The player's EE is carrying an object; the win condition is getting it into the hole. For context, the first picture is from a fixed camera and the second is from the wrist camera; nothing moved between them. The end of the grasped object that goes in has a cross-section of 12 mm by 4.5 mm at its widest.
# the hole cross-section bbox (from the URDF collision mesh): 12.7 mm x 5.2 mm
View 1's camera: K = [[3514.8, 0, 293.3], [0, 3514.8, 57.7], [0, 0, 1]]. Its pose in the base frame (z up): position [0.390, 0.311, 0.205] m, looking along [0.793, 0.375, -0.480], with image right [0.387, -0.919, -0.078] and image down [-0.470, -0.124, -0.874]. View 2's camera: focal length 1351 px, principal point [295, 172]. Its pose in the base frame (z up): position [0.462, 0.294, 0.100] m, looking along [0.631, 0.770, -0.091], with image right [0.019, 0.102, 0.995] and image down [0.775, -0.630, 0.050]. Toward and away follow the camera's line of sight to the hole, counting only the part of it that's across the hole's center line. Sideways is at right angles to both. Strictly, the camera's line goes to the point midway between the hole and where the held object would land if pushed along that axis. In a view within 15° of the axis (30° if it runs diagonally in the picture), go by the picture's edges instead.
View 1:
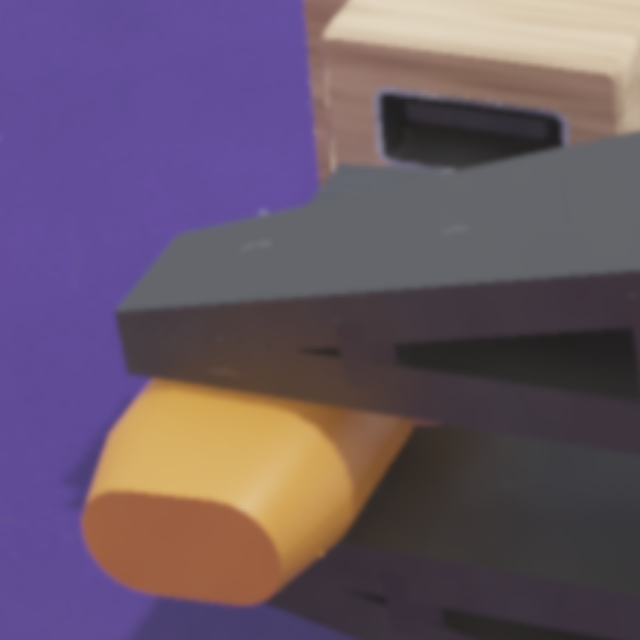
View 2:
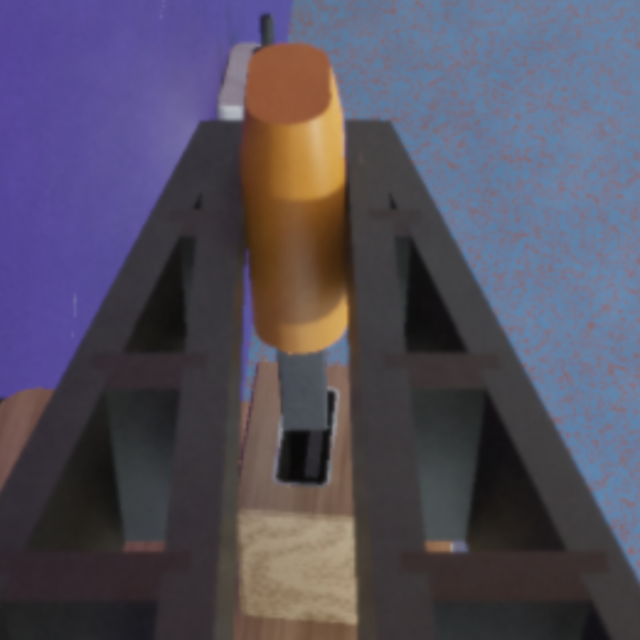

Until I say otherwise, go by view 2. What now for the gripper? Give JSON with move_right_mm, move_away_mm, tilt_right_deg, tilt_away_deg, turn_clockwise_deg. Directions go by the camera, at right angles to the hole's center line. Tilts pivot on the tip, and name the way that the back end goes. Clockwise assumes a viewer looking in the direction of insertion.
{"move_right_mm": 0.1, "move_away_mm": -0.1, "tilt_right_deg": 1, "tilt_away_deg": -1, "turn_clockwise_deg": 6}
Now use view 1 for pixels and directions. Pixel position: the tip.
[429, 196]
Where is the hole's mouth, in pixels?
[471, 138]
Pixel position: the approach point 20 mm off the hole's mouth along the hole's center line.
[357, 299]
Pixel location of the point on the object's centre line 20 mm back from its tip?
[304, 372]
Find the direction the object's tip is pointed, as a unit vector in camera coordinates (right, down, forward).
[0.40, -0.49, 0.78]
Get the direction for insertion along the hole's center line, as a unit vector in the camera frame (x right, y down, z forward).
[0.39, -0.47, 0.79]
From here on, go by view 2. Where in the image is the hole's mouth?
[306, 434]
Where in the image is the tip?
[304, 385]
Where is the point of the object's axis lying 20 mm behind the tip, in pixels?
[297, 236]
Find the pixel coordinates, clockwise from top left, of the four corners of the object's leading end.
[283, 344], [326, 342], [328, 430], [282, 432]
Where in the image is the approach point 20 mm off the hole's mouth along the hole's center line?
[304, 297]
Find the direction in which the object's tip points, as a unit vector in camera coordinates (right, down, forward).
[0.04, 0.79, 0.62]
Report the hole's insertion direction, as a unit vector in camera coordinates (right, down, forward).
[0.02, 0.78, 0.63]
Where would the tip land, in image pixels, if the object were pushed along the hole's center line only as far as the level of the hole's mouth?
[305, 433]
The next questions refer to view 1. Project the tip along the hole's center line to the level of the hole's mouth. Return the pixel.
[470, 139]
